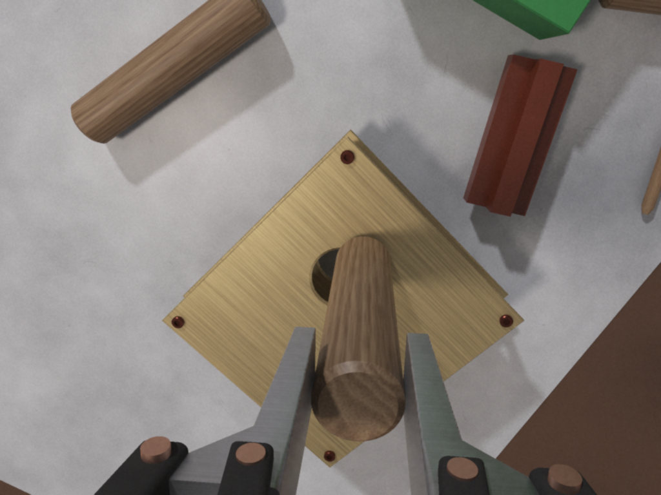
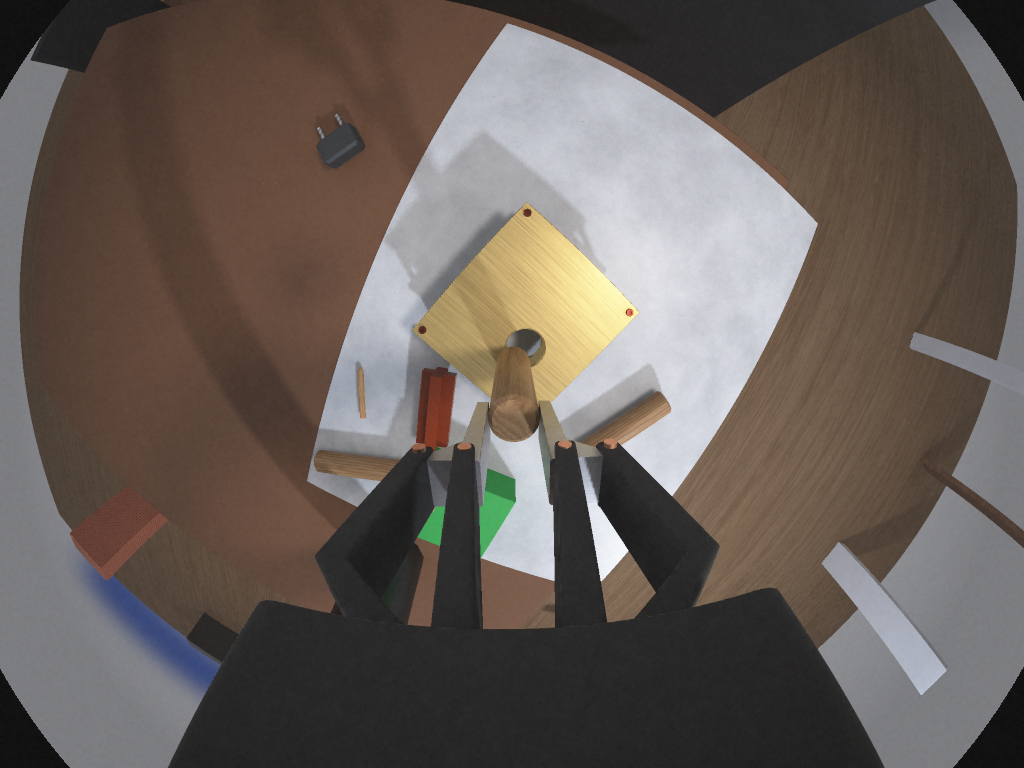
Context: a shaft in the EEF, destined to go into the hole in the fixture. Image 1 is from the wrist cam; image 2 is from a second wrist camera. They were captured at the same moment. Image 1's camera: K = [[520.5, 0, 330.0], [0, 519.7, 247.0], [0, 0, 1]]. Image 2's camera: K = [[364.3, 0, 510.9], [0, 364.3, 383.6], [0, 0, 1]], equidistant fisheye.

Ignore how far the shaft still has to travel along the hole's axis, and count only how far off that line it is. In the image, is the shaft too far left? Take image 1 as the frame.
No
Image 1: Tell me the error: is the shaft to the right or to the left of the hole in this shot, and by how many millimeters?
To the right, 7.8 millimeters
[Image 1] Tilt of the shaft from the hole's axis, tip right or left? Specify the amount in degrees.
Left, 0.3°
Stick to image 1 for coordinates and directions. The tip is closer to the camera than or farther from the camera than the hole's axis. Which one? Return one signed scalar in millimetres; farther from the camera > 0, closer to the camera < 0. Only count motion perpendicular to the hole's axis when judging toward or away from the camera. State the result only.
-9.6
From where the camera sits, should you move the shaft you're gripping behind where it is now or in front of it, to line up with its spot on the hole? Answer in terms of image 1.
Behind
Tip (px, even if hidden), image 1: [363, 260]
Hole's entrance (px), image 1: [342, 279]
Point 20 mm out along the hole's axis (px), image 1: [339, 298]
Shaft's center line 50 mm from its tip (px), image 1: [361, 313]
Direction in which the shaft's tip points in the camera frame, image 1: [0.07, -0.32, 0.95]
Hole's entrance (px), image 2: [525, 348]
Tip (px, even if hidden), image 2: [513, 361]
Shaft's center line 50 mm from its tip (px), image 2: [513, 384]
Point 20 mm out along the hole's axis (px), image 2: [526, 354]
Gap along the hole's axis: 1.4 mm
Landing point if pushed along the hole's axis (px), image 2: [513, 361]
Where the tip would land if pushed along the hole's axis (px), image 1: [363, 259]
